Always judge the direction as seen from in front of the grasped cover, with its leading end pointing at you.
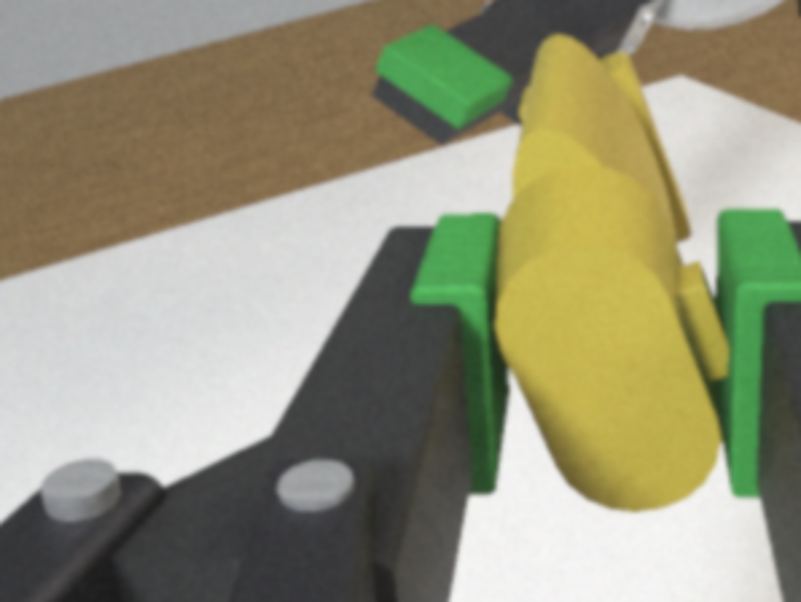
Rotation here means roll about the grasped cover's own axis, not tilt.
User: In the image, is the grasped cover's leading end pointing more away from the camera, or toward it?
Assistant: away
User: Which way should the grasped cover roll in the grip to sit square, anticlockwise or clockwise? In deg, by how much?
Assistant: anticlockwise, 19.6 degrees
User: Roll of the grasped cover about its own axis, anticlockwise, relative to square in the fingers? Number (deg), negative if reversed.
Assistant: -19.6
